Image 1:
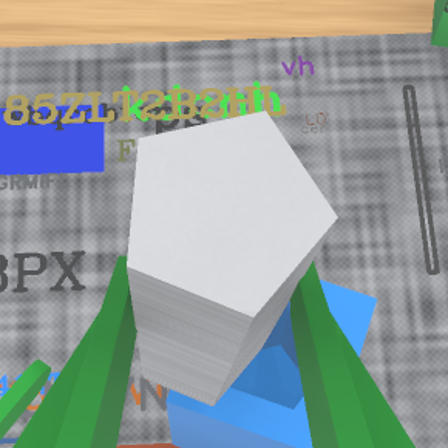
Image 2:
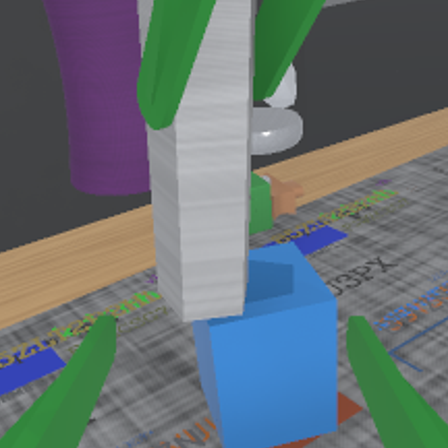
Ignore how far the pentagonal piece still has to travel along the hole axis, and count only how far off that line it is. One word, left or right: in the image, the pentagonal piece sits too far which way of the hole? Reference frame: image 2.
left

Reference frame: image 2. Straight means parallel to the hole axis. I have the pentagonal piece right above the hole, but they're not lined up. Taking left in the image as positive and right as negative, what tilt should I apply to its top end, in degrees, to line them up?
5°

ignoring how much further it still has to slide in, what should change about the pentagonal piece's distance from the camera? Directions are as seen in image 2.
make it farther

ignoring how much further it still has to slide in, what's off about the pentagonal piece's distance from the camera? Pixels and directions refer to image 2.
it's too close

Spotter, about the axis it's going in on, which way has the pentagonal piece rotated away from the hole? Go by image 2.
Clockwise

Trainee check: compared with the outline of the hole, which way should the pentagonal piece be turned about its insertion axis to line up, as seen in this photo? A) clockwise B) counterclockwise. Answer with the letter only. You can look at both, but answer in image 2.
B

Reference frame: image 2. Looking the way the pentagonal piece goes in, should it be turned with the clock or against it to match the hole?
Against it

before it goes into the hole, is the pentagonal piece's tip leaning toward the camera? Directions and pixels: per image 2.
no

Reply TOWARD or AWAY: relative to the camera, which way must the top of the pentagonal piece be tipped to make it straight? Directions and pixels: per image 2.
AWAY

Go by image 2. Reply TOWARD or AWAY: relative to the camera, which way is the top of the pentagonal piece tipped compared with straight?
TOWARD
